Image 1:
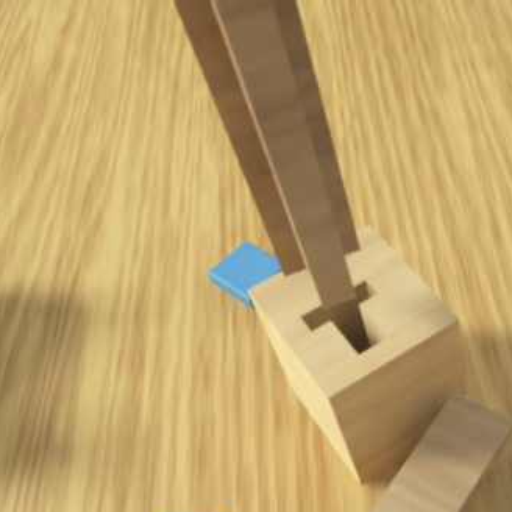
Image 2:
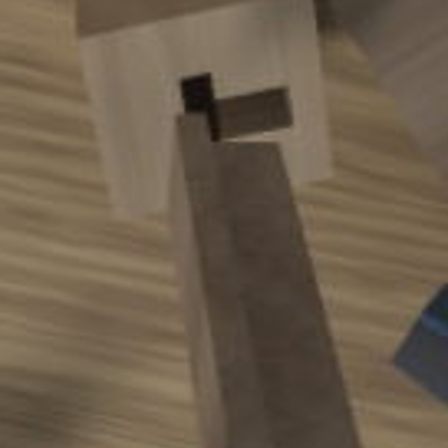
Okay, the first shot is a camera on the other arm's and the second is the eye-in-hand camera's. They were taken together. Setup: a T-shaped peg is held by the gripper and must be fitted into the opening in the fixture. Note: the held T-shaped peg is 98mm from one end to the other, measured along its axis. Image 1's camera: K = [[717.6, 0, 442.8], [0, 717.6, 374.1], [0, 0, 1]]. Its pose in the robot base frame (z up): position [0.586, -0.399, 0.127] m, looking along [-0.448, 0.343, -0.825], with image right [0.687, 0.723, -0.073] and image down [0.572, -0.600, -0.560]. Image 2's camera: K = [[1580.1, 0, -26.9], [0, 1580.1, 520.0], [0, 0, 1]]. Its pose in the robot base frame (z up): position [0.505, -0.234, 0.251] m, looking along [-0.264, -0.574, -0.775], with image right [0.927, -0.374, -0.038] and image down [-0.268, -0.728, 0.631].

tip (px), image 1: (328, 275)
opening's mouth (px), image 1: (352, 321)
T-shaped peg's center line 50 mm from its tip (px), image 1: (256, 56)
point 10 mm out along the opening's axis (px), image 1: (344, 292)
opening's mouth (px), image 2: (238, 116)
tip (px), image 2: (223, 161)
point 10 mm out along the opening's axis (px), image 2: (244, 143)
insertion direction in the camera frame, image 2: [0.04, -0.63, 0.77]
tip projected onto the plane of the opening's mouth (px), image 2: (216, 127)
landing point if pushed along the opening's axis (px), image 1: (339, 313)
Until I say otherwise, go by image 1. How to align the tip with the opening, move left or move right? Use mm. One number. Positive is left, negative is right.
-2
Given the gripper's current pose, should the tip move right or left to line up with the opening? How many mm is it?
right, 2 mm
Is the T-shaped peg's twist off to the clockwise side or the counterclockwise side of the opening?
clockwise
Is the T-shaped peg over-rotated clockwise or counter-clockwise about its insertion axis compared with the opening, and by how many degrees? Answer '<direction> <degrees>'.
clockwise 13
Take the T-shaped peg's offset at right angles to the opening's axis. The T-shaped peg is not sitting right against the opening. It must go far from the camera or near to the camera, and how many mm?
Near to the camera, by 3 mm.
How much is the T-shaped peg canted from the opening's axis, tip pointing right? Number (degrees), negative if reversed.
1
